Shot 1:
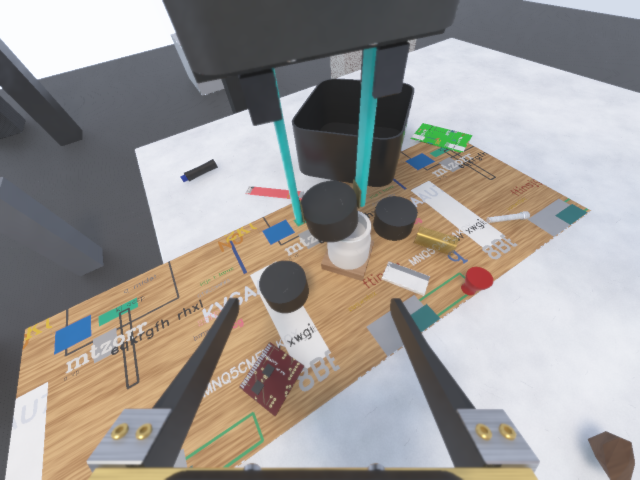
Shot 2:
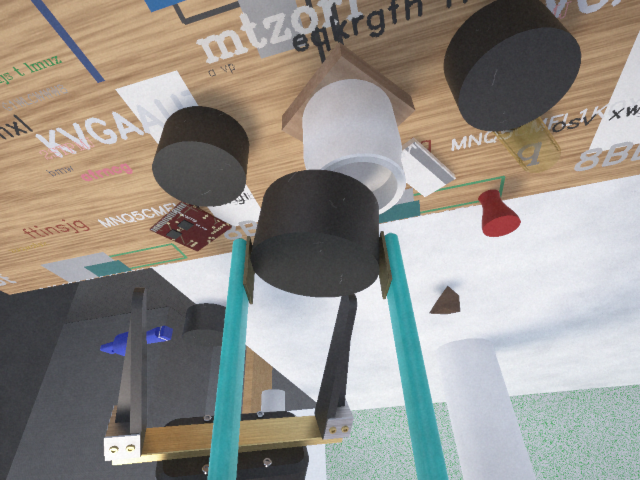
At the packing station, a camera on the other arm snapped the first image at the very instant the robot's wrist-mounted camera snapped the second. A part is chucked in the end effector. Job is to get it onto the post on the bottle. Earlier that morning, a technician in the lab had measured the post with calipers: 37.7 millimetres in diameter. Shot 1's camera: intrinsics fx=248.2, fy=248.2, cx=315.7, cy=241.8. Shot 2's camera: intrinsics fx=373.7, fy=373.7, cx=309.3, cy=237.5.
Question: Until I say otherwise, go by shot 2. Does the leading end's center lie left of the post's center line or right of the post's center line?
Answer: left
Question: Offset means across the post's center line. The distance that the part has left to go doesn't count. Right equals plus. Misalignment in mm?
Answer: -15 mm
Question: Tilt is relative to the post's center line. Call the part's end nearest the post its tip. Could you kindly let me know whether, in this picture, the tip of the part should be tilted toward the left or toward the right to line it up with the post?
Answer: The tip should be tilted toward the left.
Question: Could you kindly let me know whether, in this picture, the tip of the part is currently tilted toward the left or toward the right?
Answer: The tip is tilted toward the right.
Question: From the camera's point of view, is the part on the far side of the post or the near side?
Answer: The near side
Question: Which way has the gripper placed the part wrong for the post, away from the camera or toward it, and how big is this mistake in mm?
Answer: Toward the camera, 3 mm.
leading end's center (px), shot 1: (332, 220)
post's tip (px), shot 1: (349, 224)
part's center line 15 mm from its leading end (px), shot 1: (329, 209)
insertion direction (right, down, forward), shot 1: [0.08, 0.58, 0.81]
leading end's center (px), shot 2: (320, 210)
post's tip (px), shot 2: (357, 191)
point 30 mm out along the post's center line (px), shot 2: (366, 255)
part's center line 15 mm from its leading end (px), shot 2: (316, 243)
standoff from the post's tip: 10 mm
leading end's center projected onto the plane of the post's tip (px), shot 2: (319, 191)
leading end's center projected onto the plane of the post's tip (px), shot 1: (332, 228)
